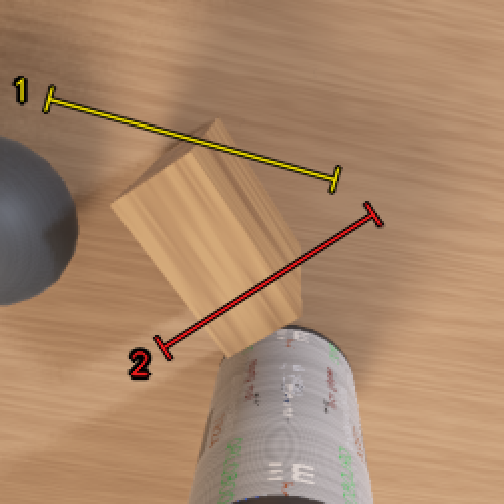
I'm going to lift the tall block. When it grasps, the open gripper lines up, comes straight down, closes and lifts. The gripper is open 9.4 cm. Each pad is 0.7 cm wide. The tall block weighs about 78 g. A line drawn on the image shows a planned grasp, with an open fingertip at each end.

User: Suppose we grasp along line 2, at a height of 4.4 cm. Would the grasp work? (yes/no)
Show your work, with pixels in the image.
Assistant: Open fingertips: (162, 348) and (373, 214)
Way in: clear.
The fingers overlap it by 3.0 cm from their tips.
Width at the pads: 2.8 cm
Once gripped, the pads press on it head-on.
Weight: about 78 g
Center of mass: (222, 228), 2.4 cm horizontally from the middle of where it's gripped
The pads can hold that.
Answer: yes
